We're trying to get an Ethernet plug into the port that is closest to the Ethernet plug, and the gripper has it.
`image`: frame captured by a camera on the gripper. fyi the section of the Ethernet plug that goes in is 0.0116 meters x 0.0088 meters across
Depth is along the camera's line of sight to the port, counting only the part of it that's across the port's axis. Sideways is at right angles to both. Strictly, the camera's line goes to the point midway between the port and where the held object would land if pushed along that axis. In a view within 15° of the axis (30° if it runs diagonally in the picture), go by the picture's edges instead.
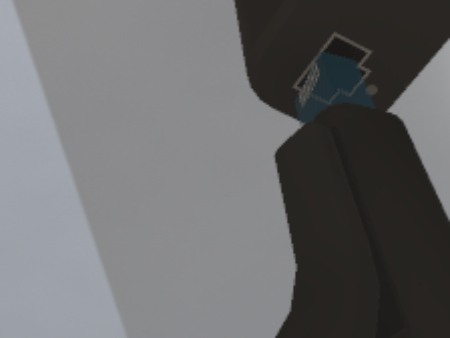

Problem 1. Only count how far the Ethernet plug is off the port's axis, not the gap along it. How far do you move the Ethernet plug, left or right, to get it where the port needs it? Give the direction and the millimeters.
2 mm right

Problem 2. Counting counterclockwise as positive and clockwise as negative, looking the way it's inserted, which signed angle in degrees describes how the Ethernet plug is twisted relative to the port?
12°

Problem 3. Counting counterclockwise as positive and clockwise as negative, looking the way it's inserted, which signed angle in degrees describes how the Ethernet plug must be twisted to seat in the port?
-12°

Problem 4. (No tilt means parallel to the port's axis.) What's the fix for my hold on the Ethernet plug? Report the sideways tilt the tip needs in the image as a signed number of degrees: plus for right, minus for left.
-2°

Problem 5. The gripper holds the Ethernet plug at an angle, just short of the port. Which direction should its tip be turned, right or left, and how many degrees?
Left, 2 degrees

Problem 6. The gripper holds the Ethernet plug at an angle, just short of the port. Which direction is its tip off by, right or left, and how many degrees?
Right, 2 degrees

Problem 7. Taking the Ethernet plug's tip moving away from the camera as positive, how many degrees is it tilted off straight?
-3°

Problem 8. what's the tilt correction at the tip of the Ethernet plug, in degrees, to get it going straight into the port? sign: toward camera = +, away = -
-3°

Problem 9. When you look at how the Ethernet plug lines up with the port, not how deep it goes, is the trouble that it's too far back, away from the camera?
Yes
